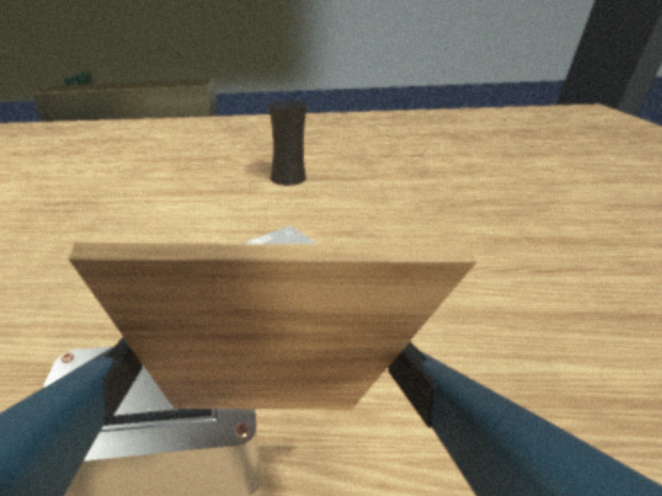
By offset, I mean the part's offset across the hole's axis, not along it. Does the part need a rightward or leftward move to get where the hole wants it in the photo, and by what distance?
Leftward, 49.7 mm

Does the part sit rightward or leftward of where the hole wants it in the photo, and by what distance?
Rightward, 49.7 mm

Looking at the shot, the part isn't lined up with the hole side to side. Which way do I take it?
Left

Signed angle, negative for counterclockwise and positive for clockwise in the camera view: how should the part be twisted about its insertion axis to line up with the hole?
-5°

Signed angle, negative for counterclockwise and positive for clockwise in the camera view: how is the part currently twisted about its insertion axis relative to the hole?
5°

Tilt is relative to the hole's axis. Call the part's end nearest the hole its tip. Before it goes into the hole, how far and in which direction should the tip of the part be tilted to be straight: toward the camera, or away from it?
21° toward the camera

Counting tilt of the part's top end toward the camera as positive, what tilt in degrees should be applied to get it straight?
-21°

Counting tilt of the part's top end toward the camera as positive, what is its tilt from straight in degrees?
21°

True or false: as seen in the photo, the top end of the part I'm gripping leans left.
True

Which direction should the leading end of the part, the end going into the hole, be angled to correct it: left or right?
left

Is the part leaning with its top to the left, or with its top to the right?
Top to the left

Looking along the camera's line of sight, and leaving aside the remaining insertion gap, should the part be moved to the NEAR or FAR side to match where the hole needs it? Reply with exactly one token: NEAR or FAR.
FAR
